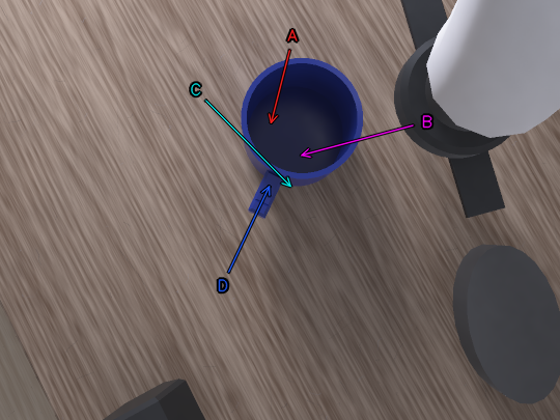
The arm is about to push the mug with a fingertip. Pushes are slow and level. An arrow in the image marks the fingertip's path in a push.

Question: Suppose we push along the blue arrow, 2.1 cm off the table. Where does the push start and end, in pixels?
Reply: From [228, 272] to [269, 186]

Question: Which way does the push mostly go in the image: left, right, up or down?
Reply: up

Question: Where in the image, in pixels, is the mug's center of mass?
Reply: [293, 135]

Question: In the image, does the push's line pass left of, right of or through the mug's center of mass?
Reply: Through it

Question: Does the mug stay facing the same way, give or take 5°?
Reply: Yes.
